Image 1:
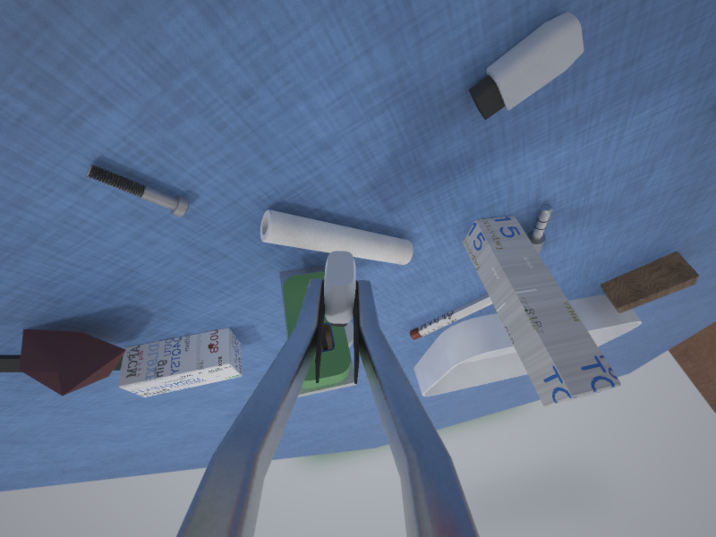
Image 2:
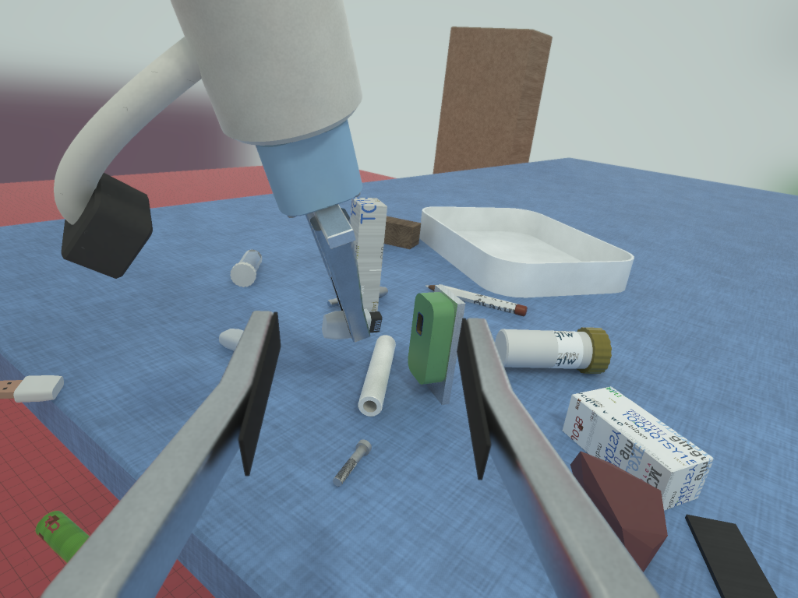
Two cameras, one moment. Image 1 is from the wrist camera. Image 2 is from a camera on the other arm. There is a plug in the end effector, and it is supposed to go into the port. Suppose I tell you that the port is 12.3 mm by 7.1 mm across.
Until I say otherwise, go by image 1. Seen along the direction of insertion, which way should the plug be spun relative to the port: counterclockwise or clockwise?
It should be spun counterclockwise.

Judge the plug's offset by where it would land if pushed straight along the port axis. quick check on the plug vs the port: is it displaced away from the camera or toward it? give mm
away from the camera, 0.9 mm

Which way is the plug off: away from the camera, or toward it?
away

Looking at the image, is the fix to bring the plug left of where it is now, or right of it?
The fix is to bring it left.

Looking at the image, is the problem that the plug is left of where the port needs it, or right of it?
It's right of it.

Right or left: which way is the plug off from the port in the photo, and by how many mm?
Right, 6.7 mm
